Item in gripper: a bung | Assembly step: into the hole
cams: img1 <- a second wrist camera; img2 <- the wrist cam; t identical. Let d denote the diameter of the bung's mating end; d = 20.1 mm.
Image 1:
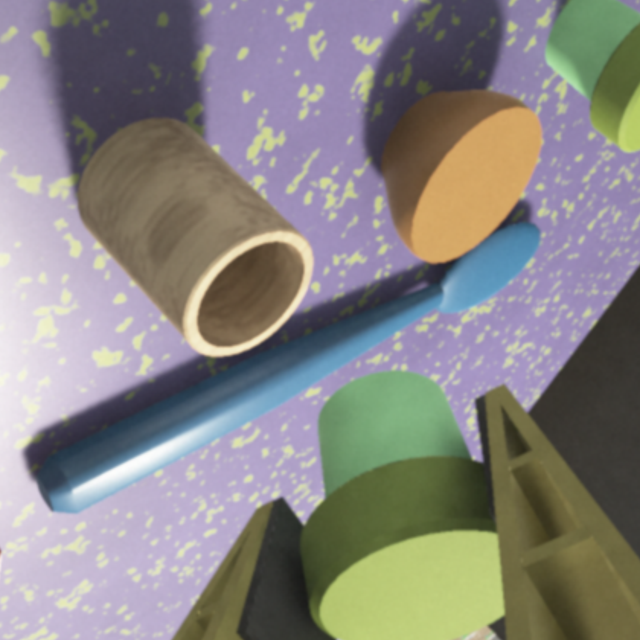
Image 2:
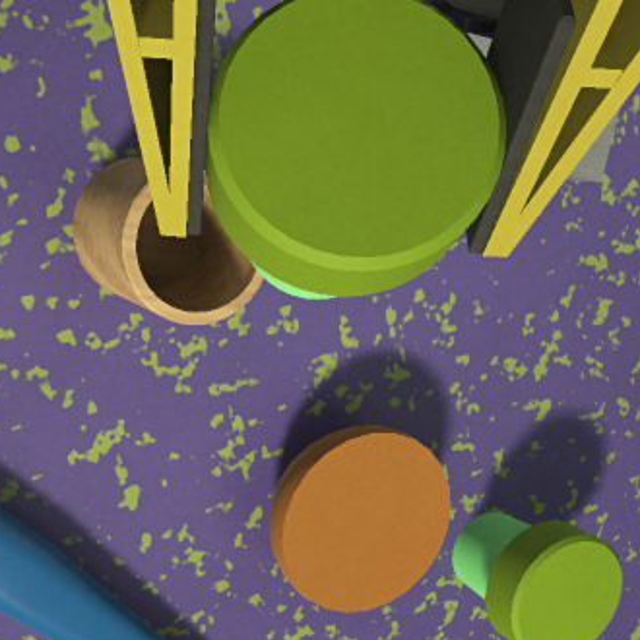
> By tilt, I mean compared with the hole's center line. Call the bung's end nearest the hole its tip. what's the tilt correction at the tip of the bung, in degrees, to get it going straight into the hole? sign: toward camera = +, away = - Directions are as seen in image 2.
+24.3°

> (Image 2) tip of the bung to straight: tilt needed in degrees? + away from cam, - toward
-24.3°

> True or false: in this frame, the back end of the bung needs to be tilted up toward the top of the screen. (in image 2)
False

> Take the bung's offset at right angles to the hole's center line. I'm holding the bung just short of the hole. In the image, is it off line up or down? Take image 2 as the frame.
up

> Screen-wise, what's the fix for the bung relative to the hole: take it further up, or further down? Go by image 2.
Take it further down on the screen.

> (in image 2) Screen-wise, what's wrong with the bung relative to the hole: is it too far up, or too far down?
It's too far up on the screen.

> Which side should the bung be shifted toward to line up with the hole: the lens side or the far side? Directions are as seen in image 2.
the lens side

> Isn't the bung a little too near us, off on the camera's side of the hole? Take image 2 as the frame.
No
